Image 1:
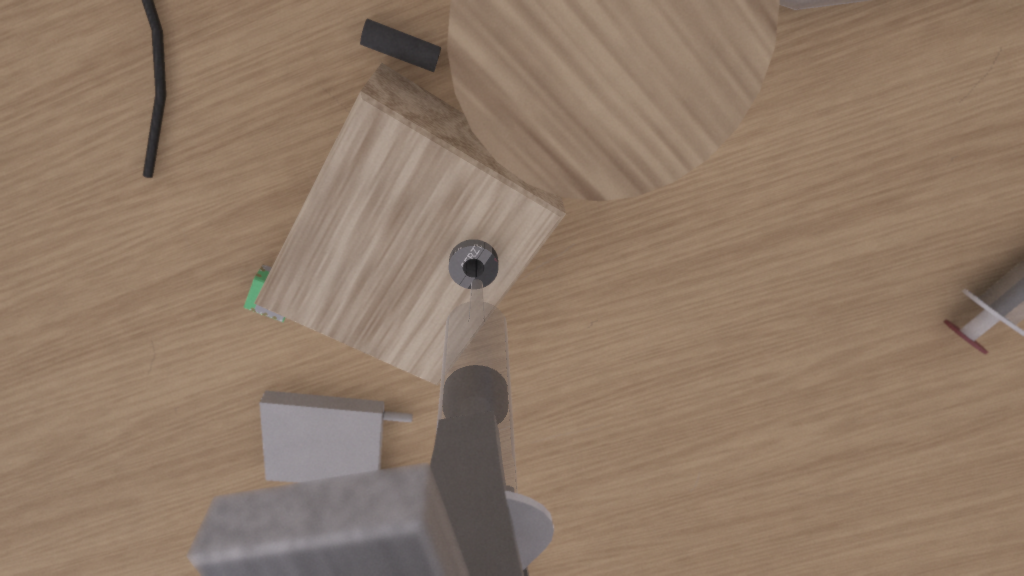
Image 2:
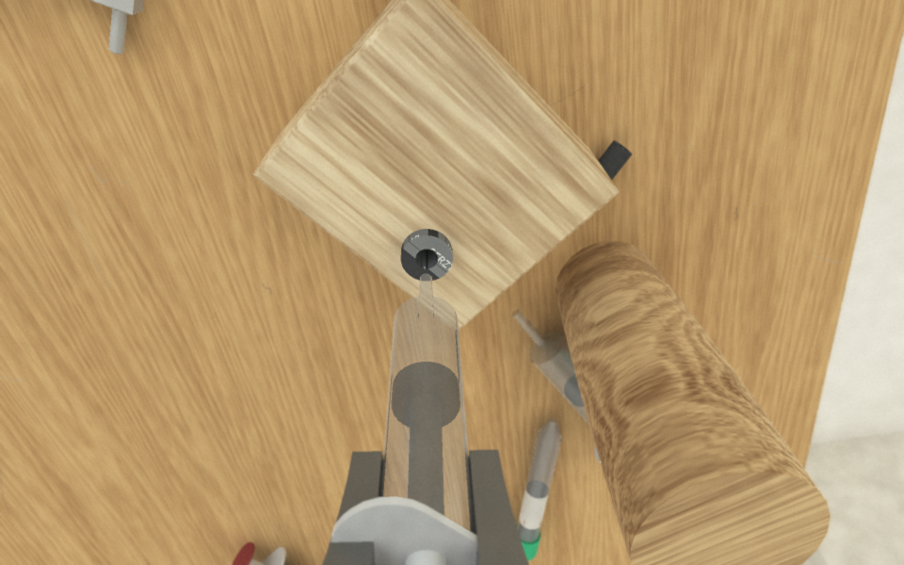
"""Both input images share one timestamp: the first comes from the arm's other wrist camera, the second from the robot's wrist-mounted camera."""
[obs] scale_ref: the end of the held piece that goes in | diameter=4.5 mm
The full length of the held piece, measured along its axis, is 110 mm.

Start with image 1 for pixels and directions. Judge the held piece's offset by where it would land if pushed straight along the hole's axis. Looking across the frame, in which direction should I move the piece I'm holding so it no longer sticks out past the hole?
To the left.
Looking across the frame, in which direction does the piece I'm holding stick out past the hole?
To the right.
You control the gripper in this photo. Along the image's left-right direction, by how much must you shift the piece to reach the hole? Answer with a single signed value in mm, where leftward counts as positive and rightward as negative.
+1.2 mm
